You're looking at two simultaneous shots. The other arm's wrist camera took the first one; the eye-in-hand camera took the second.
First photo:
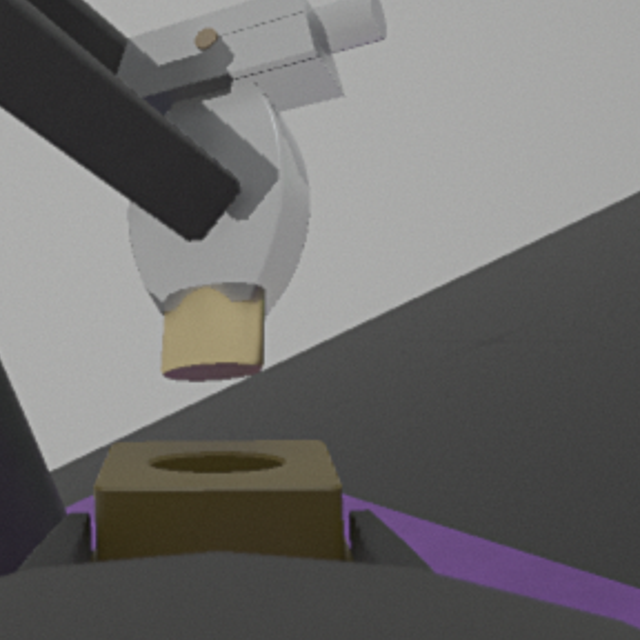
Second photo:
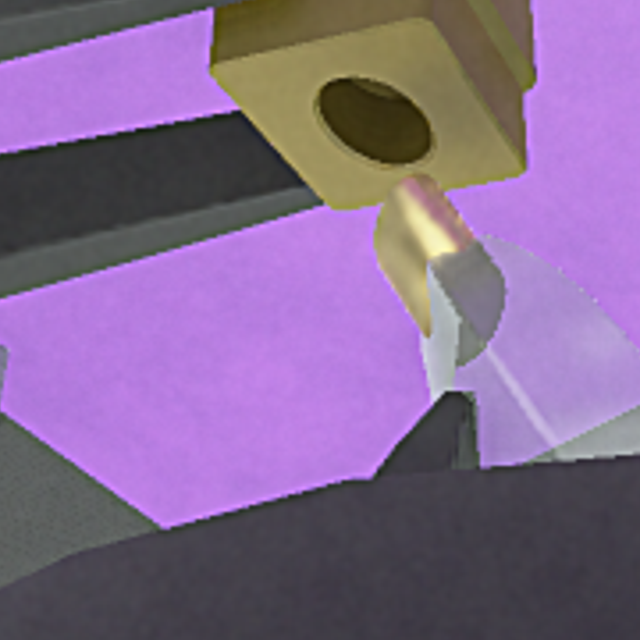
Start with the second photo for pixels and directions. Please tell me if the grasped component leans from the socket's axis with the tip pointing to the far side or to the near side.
Far side
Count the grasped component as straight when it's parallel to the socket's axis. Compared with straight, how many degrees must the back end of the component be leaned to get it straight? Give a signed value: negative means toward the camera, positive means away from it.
+8°
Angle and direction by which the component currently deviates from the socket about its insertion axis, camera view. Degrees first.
26° clockwise
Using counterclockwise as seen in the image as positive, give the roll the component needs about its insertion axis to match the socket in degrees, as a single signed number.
26
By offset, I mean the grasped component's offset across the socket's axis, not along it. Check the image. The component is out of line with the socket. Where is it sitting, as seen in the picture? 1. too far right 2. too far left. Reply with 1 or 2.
1
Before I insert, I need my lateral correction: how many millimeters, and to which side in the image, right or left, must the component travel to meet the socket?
3 mm, left
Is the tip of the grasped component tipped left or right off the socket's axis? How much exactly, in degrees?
Left, 29°
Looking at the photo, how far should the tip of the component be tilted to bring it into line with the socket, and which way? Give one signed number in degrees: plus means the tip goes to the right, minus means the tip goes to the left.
29°
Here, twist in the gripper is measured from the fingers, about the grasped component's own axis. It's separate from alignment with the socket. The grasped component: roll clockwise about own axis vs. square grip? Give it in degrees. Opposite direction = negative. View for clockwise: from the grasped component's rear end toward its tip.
11
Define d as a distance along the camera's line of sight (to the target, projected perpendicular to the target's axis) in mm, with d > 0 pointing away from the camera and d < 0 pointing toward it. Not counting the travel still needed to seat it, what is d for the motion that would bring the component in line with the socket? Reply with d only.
1
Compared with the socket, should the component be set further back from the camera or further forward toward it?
Further back
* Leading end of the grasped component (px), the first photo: [210, 372]
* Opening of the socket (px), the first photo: [216, 461]
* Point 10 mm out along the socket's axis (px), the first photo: [212, 388]
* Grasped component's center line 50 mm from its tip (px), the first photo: [222, 81]
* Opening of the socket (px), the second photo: [376, 126]
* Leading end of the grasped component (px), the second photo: [406, 223]
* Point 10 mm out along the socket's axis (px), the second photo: [375, 216]
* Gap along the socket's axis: 12 mm
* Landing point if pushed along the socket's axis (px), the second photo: [406, 119]
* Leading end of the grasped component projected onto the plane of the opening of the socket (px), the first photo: [214, 455]
